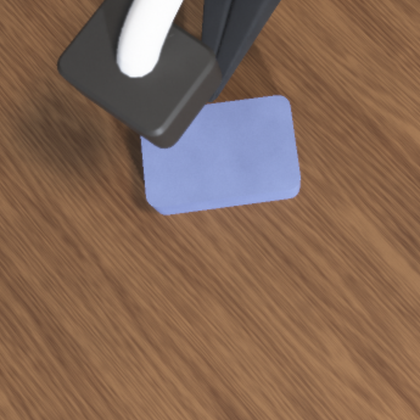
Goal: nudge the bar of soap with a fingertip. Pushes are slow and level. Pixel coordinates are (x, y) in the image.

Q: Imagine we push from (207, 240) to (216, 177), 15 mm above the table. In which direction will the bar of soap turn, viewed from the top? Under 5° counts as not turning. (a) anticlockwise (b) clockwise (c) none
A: c

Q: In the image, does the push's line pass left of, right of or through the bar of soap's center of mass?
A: Through it

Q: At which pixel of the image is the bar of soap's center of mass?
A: (221, 155)

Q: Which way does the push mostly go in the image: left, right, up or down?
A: up
